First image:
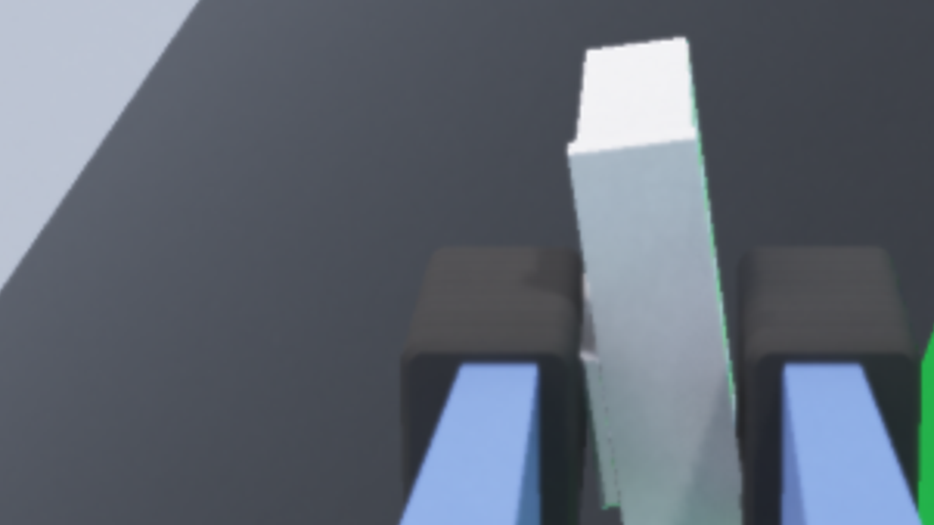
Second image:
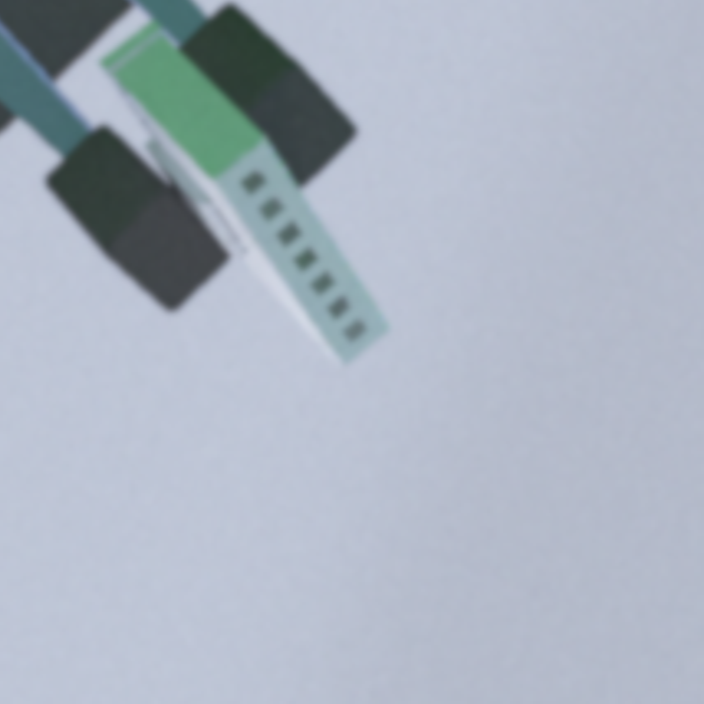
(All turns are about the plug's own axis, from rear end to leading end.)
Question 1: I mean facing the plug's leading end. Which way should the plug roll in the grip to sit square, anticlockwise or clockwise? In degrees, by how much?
anticlockwise, 8°

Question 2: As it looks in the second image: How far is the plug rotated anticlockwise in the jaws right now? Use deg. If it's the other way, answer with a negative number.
-8

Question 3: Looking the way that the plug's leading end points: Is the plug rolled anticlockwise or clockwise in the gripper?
anticlockwise

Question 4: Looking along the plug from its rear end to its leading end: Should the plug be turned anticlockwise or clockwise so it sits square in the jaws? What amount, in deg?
clockwise, 8°
